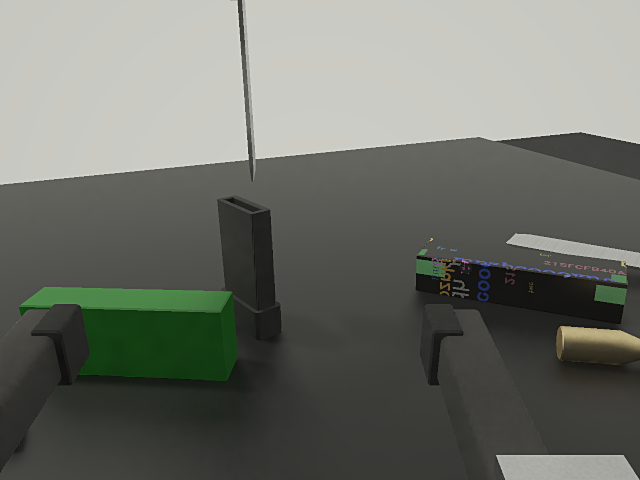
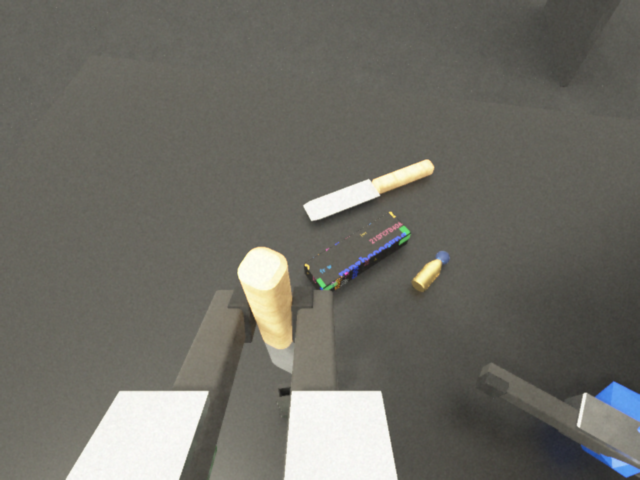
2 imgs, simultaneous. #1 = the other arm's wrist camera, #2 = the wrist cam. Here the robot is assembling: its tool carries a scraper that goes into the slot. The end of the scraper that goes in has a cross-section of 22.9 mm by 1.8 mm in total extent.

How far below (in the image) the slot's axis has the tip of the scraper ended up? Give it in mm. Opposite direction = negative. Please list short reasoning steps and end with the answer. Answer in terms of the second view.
Tip at (290, 372), slot at (299, 389)
Gap along the axis ≈ 10.6 mm
Pushed straight in, it lands at (291, 376)
Its miss has a component of 13.8 px up in the image
Scale that way ≈ 1.62 px/mm
Offset = 13.8 / 1.62 = 8.5 mm
Final answer: -8.5

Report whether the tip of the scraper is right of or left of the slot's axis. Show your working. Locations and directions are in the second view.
Tip at (290, 372), slot at (299, 389)
Gap along the axis ≈ 10.6 mm
Pushed straight in, it lands at (291, 376)
Its miss has a component of 8.8 px left
Scale that way ≈ 1.55 px/mm
Offset = 8.8 / 1.55 = 5.7 mm
Final answer: Left

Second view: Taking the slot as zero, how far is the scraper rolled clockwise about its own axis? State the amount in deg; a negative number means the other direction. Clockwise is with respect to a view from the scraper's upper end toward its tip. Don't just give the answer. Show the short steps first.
Across its tip, its midline runs from (276, 365) to (304, 379)
Matched to the slot, that would run from (274, 374) to (305, 370)
So it's rolled about 33° clockwise
Final answer: 33

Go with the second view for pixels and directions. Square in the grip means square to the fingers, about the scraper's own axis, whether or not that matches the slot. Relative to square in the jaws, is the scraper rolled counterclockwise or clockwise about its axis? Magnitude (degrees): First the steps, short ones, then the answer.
Across its tip, its midline runs from (276, 365) to (304, 379)
Square in the fingers, that would run from (274, 372) to (305, 372)
So it's rolled about 26° clockwise
Final answer: Clockwise, 26°

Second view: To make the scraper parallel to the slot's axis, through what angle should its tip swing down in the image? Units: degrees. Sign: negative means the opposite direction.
0
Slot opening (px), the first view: (242, 204)
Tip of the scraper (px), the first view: (253, 176)
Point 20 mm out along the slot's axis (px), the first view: (239, 160)
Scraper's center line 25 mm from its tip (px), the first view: (249, 121)
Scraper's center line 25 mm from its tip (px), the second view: (287, 361)
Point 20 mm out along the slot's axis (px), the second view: (298, 382)
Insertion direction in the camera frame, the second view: [0.00, 0.52, 0.85]
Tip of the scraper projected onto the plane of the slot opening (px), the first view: (255, 198)

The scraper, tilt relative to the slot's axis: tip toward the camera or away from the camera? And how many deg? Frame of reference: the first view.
0°

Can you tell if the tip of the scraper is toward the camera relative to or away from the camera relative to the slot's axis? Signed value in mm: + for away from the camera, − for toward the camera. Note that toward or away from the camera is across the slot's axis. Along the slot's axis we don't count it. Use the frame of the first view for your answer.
8.4
